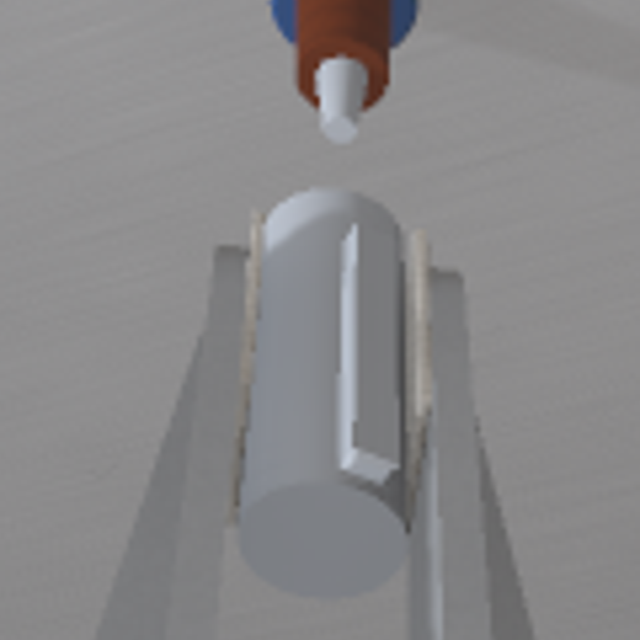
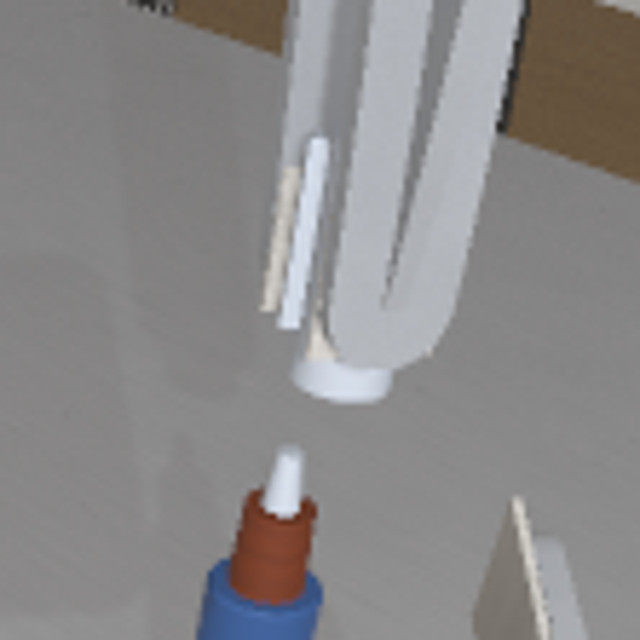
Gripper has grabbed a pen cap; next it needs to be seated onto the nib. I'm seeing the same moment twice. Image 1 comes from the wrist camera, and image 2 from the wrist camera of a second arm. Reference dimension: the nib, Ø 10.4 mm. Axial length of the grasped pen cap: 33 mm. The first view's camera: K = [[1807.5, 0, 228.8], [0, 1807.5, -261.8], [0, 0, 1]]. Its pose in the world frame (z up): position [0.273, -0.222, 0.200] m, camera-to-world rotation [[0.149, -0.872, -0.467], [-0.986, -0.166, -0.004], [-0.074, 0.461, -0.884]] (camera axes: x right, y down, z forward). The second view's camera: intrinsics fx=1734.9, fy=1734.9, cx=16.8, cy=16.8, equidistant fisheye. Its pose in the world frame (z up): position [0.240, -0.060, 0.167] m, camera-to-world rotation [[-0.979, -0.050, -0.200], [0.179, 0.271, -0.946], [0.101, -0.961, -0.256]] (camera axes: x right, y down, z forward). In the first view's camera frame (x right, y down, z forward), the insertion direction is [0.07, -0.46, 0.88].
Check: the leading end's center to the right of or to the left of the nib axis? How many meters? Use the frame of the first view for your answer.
0.0004 m left
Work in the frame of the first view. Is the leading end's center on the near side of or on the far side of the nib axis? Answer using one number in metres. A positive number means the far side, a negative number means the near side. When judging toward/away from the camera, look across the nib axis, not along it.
0.0048
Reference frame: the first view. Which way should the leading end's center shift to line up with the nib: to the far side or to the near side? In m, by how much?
0.0048 m to the near side
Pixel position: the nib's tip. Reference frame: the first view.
(340, 130)
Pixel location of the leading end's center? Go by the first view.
(332, 241)
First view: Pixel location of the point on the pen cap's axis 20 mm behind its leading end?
(326, 412)
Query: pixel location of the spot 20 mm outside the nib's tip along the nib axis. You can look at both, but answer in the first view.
(335, 281)
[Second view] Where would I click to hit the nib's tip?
(291, 451)
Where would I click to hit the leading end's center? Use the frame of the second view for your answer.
(339, 379)
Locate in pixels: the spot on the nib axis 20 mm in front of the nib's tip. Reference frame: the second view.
(317, 308)
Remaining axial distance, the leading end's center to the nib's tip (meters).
0.0100 m
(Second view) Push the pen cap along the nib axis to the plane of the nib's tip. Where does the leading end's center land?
(325, 449)
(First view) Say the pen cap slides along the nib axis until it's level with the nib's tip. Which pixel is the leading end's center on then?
(334, 168)
